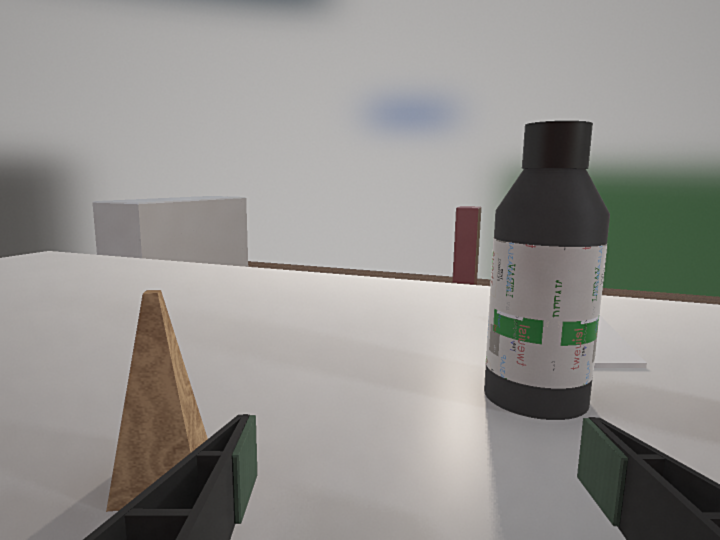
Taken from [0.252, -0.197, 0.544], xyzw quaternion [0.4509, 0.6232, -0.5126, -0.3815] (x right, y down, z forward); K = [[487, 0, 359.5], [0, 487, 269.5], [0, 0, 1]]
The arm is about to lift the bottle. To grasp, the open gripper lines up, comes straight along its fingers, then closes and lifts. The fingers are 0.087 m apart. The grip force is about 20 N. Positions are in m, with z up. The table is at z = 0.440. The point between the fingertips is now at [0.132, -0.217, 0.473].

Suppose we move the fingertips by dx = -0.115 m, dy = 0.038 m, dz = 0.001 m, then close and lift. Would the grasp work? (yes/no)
yes

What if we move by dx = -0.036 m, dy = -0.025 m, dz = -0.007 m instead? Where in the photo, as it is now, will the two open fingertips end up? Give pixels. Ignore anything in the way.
[245, 398] and [488, 400]

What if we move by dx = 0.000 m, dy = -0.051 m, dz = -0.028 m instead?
[112, 500] and [392, 502]

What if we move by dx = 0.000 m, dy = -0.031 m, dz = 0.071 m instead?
[143, 173] and [475, 178]

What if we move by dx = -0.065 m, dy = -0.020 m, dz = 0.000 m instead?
[293, 355] and [506, 357]
